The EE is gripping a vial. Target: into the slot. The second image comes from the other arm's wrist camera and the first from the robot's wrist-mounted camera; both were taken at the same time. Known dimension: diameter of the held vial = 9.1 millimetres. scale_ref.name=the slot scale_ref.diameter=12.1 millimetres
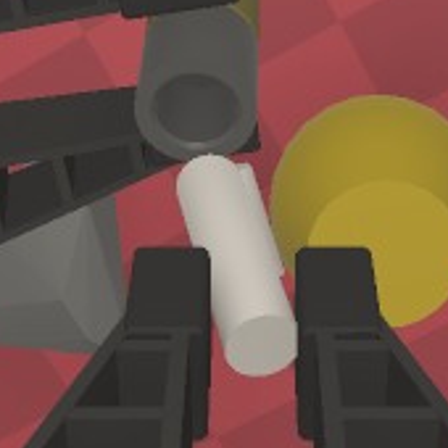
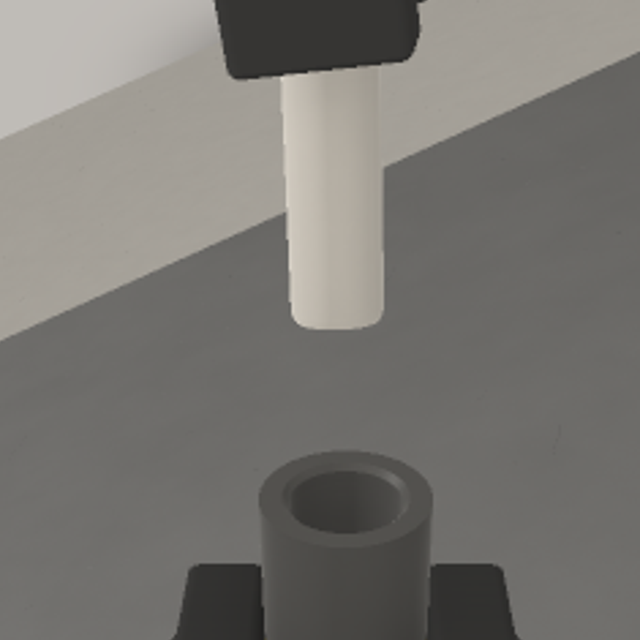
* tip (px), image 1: (207, 180)
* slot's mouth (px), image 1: (195, 111)
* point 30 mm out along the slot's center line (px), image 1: (185, 236)
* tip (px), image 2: (337, 319)
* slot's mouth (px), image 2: (345, 496)
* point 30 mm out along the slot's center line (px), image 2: (345, 222)
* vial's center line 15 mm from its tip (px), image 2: (333, 160)
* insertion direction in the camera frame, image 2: [0.00, 0.79, 0.61]
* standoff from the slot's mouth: 19 mm
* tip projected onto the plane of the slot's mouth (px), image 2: (338, 483)
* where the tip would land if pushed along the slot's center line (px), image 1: (212, 105)

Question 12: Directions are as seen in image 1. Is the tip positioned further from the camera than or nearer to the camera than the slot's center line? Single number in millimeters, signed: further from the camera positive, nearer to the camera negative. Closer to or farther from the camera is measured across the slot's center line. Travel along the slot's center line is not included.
-1

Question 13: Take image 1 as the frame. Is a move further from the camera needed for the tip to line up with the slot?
yes

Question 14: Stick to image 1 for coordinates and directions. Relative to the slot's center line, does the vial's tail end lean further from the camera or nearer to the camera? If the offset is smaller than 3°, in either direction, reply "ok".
nearer

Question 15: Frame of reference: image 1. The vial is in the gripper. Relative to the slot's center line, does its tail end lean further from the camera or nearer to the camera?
nearer

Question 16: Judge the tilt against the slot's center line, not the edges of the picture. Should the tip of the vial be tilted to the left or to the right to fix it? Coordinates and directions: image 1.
The tip should be tilted to the right.

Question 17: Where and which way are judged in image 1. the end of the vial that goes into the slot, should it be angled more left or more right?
right
